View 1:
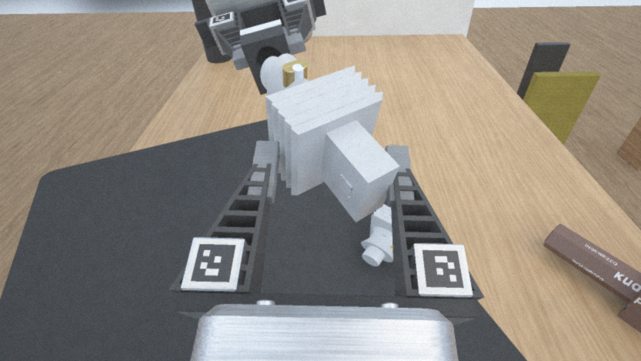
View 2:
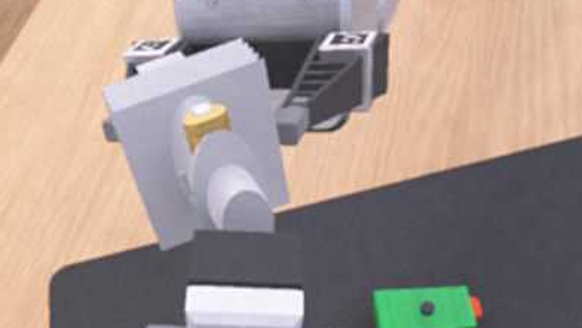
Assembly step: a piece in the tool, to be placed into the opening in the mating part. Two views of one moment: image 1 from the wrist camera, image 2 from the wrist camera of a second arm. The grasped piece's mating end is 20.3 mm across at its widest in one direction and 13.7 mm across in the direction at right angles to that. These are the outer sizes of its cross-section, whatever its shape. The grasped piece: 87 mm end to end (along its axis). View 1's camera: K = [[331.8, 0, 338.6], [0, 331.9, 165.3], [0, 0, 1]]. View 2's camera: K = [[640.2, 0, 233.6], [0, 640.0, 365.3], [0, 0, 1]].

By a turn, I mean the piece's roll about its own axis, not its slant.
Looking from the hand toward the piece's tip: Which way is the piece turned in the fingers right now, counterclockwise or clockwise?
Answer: Clockwise

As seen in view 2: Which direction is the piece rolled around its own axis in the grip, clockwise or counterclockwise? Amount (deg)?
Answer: Counterclockwise, 5 degrees

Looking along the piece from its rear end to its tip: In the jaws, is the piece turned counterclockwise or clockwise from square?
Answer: Clockwise

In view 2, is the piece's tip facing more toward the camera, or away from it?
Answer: Toward

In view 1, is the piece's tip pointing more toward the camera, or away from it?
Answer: Away
